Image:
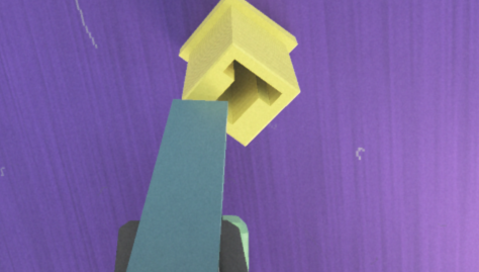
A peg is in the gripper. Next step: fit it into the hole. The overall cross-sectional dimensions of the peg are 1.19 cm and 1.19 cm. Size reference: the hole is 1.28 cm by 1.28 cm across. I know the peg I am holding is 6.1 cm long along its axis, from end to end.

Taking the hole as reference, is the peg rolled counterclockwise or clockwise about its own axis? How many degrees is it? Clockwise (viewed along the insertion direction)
counterclockwise, 39 degrees
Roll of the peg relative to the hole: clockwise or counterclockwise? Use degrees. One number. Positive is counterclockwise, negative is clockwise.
39
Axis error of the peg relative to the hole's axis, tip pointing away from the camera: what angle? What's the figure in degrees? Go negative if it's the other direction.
-1
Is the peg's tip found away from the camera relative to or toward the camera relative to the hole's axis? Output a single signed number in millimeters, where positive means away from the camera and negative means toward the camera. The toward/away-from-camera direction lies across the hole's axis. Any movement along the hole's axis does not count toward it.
7
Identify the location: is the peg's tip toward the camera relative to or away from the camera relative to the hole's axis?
away
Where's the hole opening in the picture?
[239, 96]
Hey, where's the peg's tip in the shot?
[200, 123]
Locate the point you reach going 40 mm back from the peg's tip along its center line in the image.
[179, 259]
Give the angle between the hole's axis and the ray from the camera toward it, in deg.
27 degrees
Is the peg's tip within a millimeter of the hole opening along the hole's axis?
yes
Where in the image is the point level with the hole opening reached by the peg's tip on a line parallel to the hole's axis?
[200, 122]
